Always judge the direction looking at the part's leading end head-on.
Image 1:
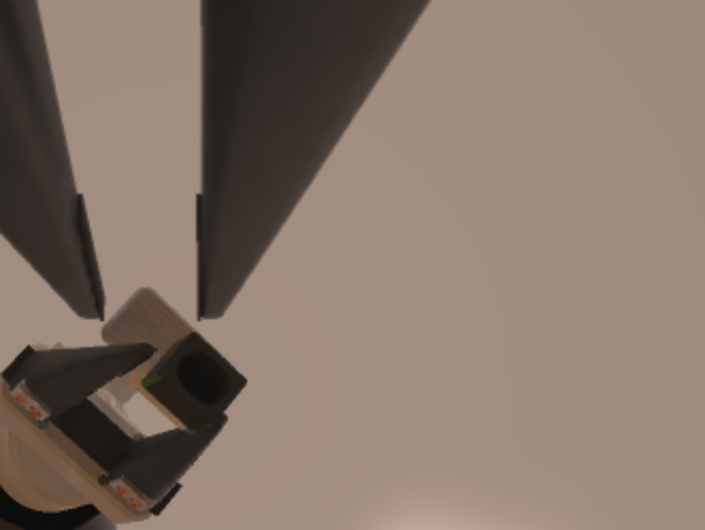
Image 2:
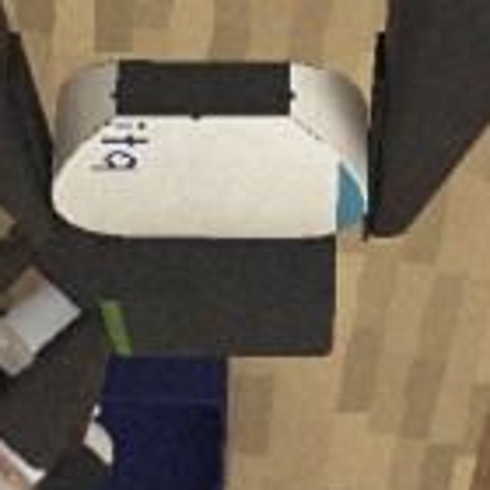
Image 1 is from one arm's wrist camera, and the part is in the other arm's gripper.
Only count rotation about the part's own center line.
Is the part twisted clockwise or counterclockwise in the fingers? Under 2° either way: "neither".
neither
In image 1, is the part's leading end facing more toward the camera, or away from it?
Toward
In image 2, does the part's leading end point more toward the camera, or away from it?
Away
